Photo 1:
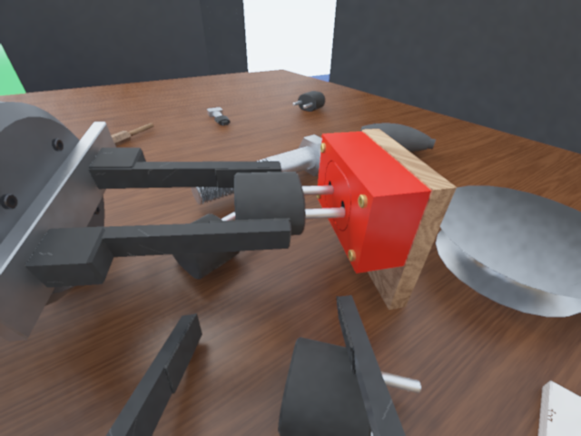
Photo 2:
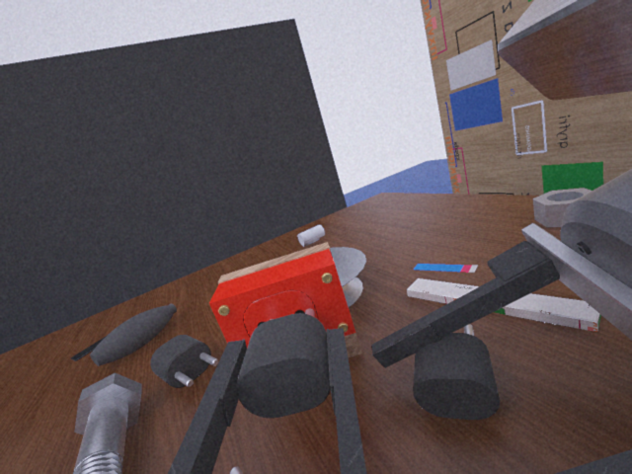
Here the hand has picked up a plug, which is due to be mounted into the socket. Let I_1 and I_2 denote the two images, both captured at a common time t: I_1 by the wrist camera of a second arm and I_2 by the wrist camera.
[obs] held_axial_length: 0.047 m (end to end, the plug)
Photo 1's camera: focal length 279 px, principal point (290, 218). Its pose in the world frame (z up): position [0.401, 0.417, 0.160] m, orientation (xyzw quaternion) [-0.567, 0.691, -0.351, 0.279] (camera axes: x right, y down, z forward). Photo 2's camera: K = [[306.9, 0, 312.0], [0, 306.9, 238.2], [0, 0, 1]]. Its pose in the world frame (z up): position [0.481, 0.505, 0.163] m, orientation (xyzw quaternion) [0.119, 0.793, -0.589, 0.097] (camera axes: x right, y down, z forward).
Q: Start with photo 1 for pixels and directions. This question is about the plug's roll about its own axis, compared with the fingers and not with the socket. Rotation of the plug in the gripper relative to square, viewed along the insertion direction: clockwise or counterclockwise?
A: Counterclockwise
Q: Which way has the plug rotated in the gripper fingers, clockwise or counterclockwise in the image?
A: Counterclockwise
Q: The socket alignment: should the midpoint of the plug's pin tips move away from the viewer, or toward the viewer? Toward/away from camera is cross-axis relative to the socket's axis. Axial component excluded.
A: away
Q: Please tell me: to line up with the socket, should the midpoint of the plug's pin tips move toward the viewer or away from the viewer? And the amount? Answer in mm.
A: away, 4.5 mm
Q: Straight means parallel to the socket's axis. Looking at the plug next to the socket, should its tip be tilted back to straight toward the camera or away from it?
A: Its tip should be tilted back away from the camera.
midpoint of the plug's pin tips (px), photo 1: (338, 200)
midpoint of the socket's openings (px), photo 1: (336, 195)
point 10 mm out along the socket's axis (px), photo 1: (316, 197)
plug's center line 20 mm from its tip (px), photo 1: (296, 202)
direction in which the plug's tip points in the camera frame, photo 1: [0.99, -0.05, 0.14]
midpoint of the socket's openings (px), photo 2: (281, 320)
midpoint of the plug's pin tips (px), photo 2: (291, 317)
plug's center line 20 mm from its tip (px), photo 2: (288, 341)
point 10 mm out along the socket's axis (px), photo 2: (280, 331)
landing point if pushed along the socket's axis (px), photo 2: (291, 316)
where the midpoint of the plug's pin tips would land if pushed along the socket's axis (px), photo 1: (339, 200)
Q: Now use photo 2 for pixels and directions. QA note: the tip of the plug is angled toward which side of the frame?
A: Right
